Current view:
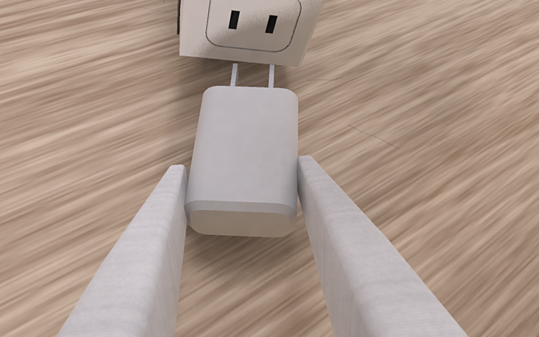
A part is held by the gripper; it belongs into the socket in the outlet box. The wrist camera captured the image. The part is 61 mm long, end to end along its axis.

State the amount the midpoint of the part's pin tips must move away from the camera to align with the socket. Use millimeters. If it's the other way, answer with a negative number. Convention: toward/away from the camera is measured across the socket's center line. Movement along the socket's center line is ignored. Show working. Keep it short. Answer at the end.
Leading end at x=254, y=70, socket at x=252, y=22
Gap along the axis ≈ 7.8 mm
Pushed straight in, it lands at x=252, y=54
Its miss has a component of 32.1 px further from the camera
Scale that way ≈ 2.25 px/mm
Offset = 32.1 / 2.25 = 14.3 mm
Answer: -14.3

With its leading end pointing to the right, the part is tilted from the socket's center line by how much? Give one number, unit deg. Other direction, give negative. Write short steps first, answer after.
Leading end at x=254, y=70
50 mm back along its center line: x=243, y=190
If it were straight, that would be at x=266, y=192
The difference has a component of 23.1 px to the left
At about 3.44 px/mm, that's 23.1 / 3.44 = 6.7 mm
Its tail end leans asin(6.7 / 50) = 8° that way, so its leading end points to the right
Answer: 8

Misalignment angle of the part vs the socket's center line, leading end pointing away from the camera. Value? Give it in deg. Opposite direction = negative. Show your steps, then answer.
If it were straight, the part would be seen about 45° from end-on
It's seen about 43° from end-on
Its tail end leans 45 - 43 = 2° nearer to the camera, so its leading end points further from the camera
Answer: 2

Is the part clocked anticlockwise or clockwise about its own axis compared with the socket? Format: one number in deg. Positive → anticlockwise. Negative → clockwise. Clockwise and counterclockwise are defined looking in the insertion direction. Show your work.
Across its leading end, its midline runs from x=233, y=69 to x=274, y=70
Matched to the socket, that would run from x=234, y=66 to x=273, y=73
So it's rolled about 12° anticlockwise
Answer: 12

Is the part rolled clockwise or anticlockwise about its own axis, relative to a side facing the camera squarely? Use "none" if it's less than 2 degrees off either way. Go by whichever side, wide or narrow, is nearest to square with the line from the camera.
Anticlockwise
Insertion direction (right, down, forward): [-0.09, -0.83, 0.55]
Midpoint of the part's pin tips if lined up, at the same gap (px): x=254, y=38
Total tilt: 8 degrees
